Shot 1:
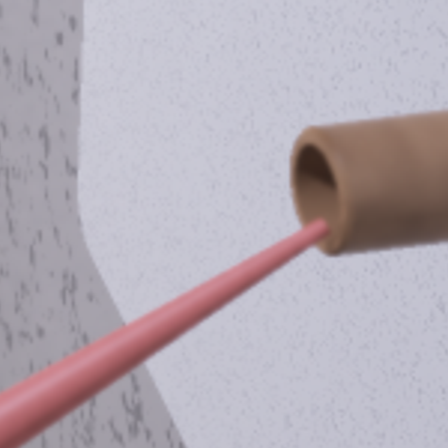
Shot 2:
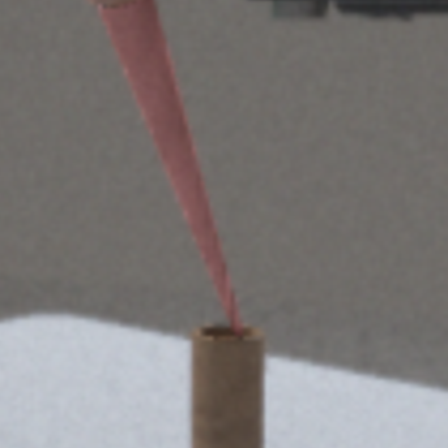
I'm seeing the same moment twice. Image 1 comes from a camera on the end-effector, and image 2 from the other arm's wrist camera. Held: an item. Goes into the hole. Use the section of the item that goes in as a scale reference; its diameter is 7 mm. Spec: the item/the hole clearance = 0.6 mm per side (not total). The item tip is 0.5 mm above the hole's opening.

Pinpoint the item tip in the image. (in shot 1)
[325, 226]
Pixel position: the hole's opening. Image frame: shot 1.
[316, 191]
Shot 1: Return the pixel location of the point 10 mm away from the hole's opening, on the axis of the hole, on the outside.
[196, 206]
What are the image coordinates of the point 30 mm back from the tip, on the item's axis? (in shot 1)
[14, 417]
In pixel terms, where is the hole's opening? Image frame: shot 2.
[227, 331]
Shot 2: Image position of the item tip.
[239, 332]
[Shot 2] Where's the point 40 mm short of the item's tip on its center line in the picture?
[154, 85]
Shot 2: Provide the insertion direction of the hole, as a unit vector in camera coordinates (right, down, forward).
[-0.01, 0.97, 0.23]
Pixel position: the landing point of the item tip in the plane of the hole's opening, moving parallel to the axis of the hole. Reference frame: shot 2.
[239, 336]
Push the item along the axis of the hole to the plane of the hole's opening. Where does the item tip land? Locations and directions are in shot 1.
[332, 225]
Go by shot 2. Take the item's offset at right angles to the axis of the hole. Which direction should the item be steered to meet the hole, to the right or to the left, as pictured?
It should be steered to the left.
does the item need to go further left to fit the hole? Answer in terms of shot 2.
yes
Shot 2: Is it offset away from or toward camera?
Toward
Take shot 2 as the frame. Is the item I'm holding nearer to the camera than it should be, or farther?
It's nearer than it should be.
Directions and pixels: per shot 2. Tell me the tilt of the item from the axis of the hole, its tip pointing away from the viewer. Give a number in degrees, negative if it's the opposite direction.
26
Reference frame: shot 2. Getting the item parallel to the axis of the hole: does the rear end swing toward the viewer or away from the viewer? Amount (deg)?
away, 26 deg
